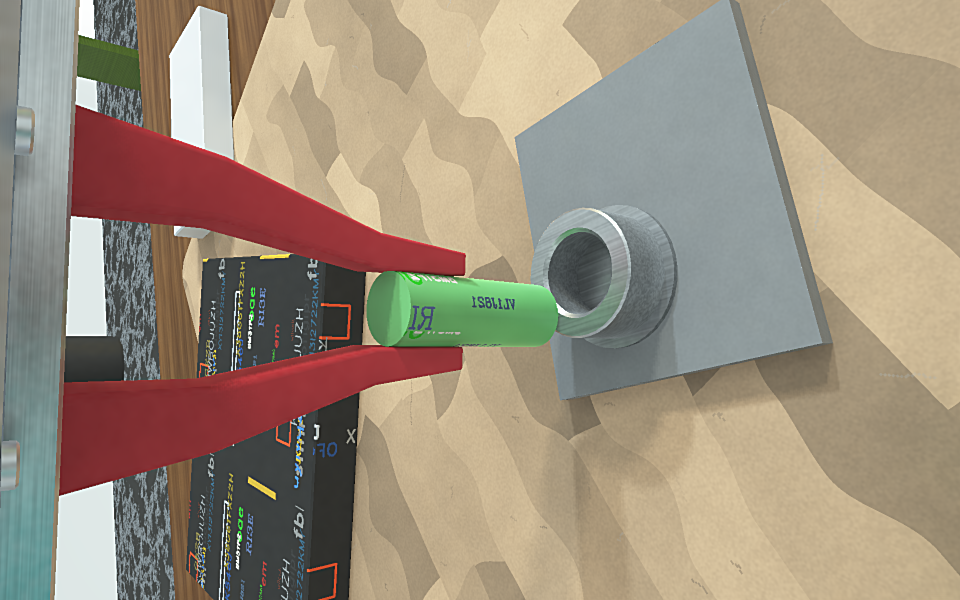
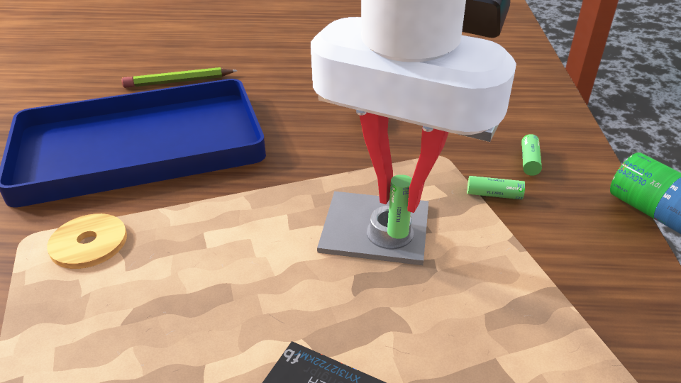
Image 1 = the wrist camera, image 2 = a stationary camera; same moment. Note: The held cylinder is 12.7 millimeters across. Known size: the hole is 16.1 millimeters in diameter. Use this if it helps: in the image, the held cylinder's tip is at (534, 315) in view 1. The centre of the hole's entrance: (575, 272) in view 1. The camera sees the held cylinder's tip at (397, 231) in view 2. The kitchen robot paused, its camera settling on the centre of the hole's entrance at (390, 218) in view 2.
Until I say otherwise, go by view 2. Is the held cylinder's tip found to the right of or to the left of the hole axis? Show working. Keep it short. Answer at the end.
Tip at (397, 231), hole at (390, 218)
Gap along the axis ≈ 0.4 mm
Pushed straight in, it lands at (397, 232)
Its miss has a component of 7.9 px to the right
Scale that way ≈ 1.66 px/mm
Offset = 7.9 / 1.66 = 4.8 mm
=> Right
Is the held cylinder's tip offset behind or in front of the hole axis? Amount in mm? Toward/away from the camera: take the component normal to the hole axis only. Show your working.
View 2: tip at (397, 231), hole at (390, 218)
View 1: tip at (534, 315), hole at (575, 272)
Let g be the gap along the axis, d the offset away from view 2's camera, and s the offset to the right in view 2
s ≈ 4.8 mm
In view 2 it looks -7.9 mm out along the axis: 0.76 g + 0.65 d - 0.01 s = -7.9
In view 1 it looks 7.3 mm out along the axis: 0.66 g - 0.68 d - 0.32 s = 7.3
Solving: g = 0.4 mm, d = -12.6 mm
=> In front, 12.6 mm
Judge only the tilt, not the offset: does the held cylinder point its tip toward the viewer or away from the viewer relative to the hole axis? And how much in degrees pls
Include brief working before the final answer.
If it were straight, the held cylinder would be seen about 48° from end-on
It's seen about 51° from end-on
Its tail end leans 51 - 48 = 3° away from the viewer, so its tip points toward the viewer
=> Toward, 3°
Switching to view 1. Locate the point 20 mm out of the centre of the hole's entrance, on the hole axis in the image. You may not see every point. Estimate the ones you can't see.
(499, 264)
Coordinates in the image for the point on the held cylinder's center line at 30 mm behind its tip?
(419, 309)
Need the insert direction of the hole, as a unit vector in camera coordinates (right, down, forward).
[0.76, 0.04, 0.65]
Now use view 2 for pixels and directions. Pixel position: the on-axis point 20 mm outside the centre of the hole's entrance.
(392, 192)
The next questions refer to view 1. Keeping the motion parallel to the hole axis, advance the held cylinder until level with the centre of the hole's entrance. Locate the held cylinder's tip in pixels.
(535, 315)
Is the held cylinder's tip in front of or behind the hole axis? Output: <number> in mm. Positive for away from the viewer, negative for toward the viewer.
9.9
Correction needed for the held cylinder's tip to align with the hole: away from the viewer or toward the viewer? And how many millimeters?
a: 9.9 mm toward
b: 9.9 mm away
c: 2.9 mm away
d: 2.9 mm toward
a
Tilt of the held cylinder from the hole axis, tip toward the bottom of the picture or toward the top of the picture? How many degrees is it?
Down, 1°
